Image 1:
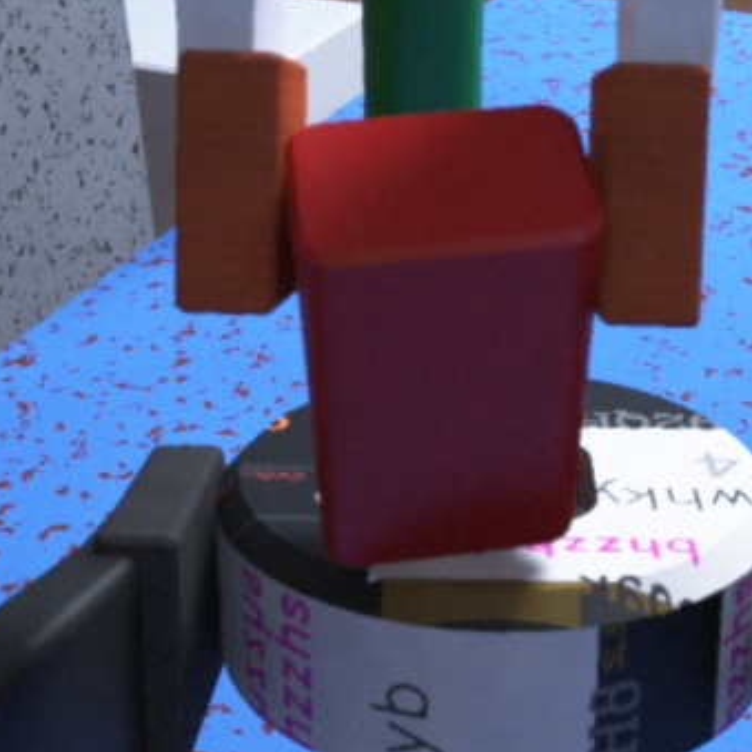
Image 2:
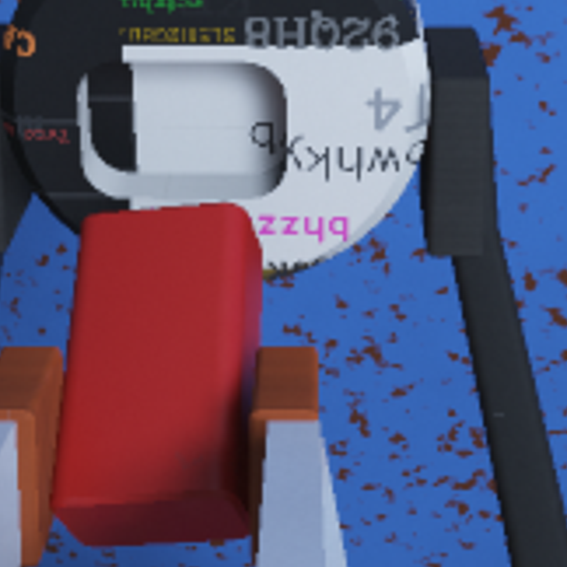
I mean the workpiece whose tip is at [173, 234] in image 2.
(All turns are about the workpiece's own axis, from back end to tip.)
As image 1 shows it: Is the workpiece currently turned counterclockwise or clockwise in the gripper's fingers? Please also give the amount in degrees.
10° counterclockwise

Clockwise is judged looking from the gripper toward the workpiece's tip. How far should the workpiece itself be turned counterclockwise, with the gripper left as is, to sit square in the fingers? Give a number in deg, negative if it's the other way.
-10

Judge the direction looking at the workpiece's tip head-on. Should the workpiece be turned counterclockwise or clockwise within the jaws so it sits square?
counterclockwise

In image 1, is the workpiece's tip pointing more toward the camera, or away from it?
away

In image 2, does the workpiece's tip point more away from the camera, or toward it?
away
